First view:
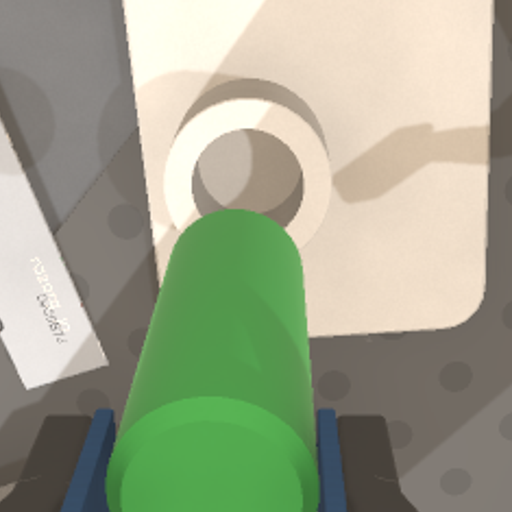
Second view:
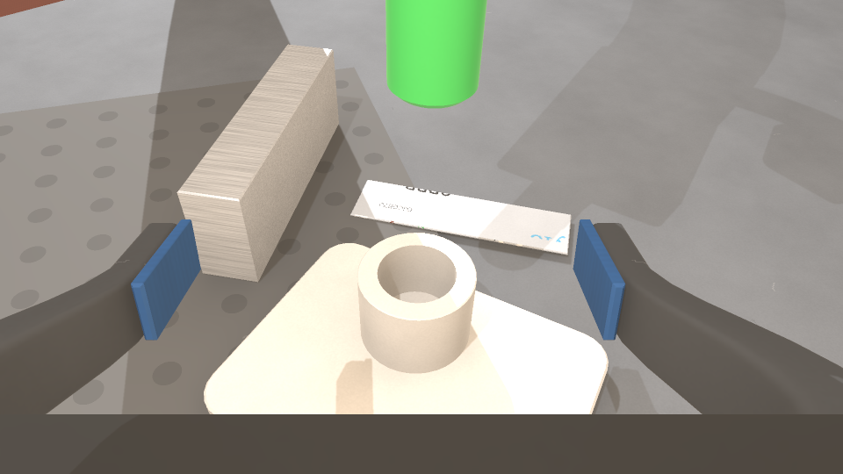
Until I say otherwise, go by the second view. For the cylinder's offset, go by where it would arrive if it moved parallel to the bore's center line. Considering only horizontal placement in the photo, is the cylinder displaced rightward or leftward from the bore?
It's displaced rightward.
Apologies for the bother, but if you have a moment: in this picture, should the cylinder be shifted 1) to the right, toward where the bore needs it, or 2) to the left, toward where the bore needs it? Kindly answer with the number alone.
2
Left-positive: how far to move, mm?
2.4 mm
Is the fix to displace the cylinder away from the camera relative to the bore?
Yes
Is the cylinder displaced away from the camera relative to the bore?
No
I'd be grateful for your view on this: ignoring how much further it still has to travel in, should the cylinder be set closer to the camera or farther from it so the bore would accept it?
farther
